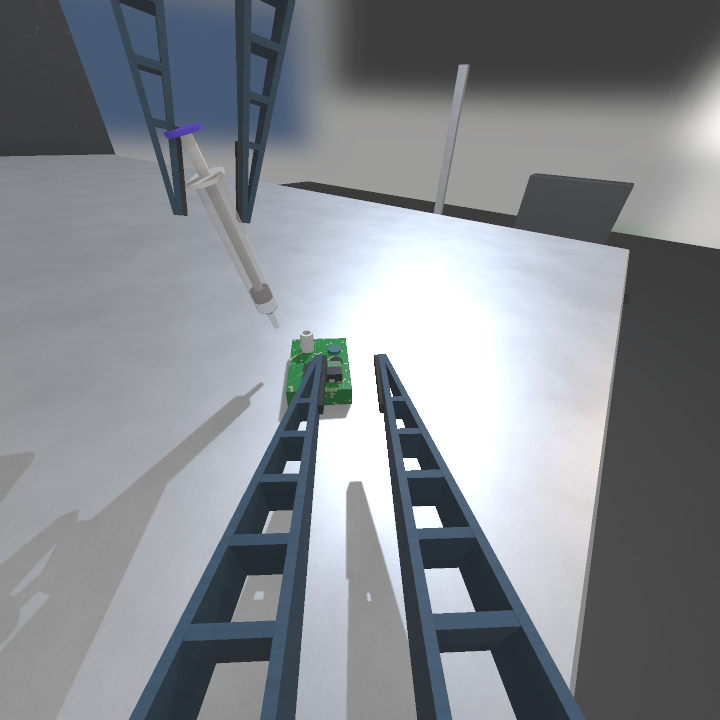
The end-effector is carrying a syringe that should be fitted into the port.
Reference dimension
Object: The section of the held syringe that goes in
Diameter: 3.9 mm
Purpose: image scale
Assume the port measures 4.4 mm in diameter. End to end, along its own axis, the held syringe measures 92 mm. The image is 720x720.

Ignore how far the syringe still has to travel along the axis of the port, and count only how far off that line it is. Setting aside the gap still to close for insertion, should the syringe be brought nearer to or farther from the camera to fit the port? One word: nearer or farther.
nearer

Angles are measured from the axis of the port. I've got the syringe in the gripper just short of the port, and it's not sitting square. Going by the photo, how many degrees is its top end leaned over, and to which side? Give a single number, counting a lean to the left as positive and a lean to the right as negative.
14°

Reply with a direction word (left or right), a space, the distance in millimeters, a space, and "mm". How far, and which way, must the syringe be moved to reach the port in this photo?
right 16 mm

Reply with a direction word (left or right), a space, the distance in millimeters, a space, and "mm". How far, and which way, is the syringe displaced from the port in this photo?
left 16 mm

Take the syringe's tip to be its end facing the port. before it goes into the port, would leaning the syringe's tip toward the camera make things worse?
no

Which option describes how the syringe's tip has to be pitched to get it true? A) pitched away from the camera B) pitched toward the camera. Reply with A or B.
B

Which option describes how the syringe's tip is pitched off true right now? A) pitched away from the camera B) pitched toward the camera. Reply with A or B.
A
